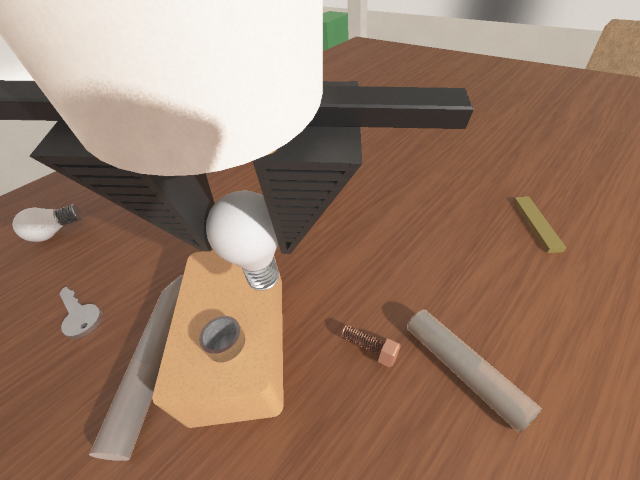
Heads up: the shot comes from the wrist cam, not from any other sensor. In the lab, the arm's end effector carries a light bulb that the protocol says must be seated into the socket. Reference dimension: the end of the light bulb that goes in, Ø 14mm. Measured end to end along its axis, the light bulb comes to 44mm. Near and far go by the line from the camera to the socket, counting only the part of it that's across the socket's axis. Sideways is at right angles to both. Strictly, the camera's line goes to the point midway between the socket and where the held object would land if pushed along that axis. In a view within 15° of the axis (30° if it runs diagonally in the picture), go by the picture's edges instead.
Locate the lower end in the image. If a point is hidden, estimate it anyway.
[263, 278]
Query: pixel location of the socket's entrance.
[219, 333]
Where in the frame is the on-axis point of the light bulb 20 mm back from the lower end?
[252, 247]
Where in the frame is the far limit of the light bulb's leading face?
[257, 268]
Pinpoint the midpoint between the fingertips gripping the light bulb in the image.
[249, 236]
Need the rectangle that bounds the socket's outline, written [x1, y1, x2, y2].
[202, 318, 236, 350]
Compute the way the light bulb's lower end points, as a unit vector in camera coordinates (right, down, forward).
[0.10, 0.69, 0.72]
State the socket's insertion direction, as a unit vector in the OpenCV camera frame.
[0.09, 0.69, 0.72]
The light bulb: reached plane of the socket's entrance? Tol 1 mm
no
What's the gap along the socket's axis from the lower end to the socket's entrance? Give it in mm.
17 mm
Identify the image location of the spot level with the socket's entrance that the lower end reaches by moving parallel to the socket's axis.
[271, 300]
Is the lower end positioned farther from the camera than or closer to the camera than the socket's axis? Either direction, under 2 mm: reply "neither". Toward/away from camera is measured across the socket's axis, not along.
farther
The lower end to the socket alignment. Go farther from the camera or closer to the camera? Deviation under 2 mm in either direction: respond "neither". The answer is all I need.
closer
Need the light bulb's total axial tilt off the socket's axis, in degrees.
1
